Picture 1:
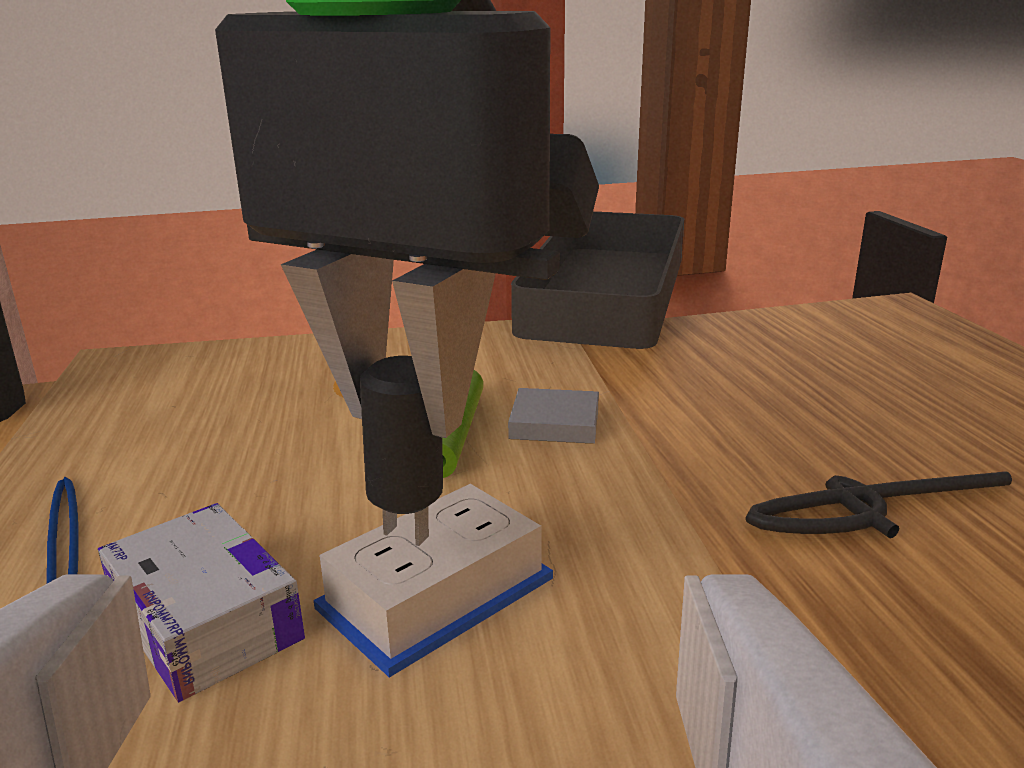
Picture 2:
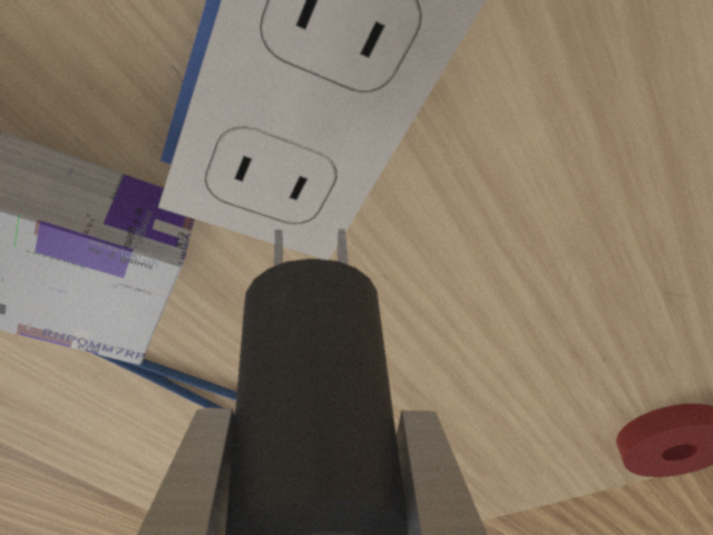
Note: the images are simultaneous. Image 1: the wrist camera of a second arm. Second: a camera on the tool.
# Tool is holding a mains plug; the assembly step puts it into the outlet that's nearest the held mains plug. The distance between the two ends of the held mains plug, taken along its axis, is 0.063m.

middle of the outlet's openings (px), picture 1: (393, 559)
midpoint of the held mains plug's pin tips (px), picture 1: (406, 536)
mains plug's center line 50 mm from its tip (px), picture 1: (402, 406)
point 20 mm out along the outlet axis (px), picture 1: (389, 511)
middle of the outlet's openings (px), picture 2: (271, 178)
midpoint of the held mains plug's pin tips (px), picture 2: (310, 239)
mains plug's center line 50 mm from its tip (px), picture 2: (316, 468)
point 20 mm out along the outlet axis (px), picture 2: (263, 240)
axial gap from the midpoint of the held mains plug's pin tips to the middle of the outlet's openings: 15.0 mm
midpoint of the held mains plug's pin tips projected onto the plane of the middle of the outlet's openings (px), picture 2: (312, 194)
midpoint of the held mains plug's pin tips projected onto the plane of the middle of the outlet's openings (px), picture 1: (409, 572)

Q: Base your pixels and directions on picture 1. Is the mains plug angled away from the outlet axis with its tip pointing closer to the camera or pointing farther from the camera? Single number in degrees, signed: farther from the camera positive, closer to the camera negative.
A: 1

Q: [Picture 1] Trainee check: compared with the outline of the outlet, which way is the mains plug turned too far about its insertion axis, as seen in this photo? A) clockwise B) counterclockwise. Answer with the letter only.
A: B

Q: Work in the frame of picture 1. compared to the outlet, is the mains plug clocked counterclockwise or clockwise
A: counterclockwise

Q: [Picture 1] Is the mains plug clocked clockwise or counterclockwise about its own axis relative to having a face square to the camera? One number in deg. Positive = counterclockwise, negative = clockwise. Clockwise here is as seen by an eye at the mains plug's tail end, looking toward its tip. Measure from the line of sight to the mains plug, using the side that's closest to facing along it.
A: -33

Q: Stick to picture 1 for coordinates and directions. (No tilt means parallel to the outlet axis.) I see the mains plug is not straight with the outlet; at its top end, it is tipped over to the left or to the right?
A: It is tipped to the right.

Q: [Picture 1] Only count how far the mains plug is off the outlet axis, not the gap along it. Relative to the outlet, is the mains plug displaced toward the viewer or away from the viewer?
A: Toward the viewer

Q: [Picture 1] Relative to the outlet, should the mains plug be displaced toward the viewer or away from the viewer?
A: Away from the viewer

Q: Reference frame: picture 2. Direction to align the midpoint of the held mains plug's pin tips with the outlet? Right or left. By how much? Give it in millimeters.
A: left, 9.3 mm

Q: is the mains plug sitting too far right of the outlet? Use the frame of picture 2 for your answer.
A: yes

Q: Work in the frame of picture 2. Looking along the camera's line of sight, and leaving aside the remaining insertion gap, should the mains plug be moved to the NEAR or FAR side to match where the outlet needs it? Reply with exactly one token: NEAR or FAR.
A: NEAR
